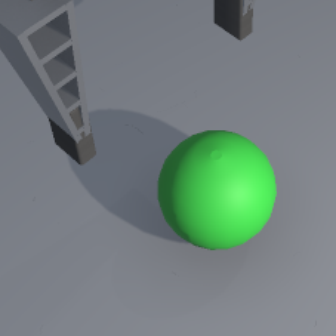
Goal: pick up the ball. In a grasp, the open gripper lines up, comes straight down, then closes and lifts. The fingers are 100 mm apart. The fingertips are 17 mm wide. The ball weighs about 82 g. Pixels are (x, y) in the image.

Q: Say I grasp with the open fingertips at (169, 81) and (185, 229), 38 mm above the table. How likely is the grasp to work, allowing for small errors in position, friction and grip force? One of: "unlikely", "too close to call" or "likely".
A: too close to call
